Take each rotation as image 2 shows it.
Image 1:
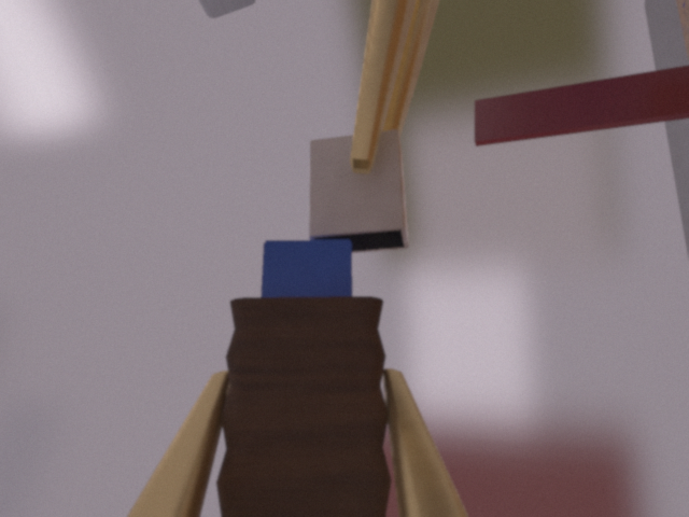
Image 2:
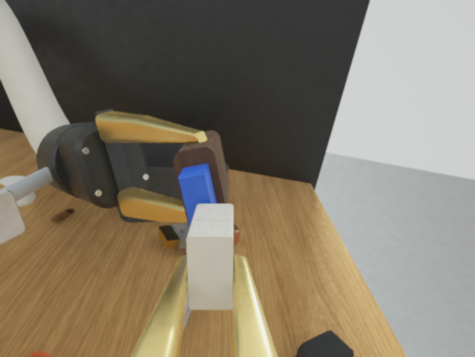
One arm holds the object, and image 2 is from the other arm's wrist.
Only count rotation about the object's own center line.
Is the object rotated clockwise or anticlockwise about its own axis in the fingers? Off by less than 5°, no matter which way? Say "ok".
ok
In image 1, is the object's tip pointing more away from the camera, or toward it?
Away
